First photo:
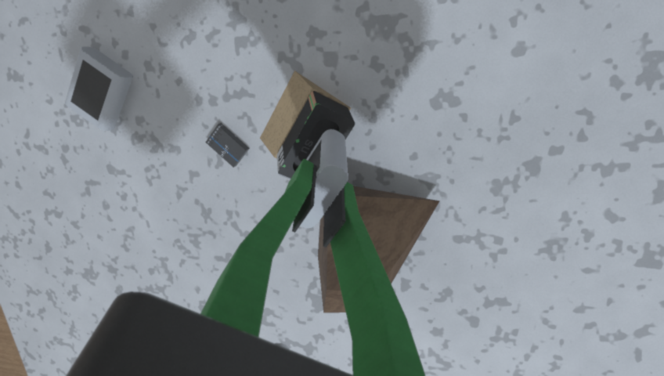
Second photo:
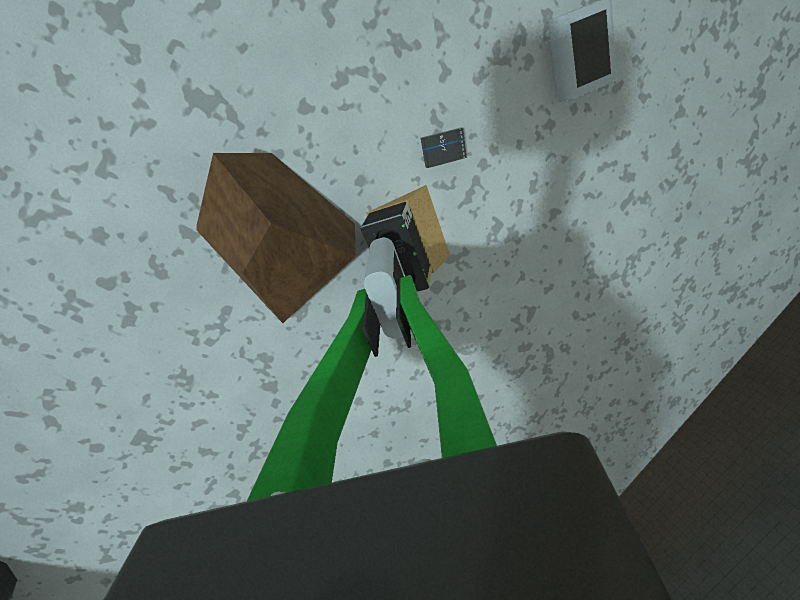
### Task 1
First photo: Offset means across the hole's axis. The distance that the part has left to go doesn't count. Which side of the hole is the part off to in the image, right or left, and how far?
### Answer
Right, 1.7 mm

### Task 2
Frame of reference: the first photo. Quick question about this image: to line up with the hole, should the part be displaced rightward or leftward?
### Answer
It should be displaced leftward.

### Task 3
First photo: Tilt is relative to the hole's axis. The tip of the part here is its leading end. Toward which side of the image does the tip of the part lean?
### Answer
Right

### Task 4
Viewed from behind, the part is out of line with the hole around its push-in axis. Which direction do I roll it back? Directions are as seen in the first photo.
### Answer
Counterclockwise

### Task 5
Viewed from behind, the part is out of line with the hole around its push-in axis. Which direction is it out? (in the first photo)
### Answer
Clockwise

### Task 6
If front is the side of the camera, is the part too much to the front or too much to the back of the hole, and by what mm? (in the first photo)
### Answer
Too much to the back, 1.3 mm.

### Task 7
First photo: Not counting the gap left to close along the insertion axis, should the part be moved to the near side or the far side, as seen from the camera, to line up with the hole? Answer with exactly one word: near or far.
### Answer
near

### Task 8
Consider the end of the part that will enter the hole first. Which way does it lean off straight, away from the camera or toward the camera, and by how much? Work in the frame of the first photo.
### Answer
Away from the camera, 5.6°
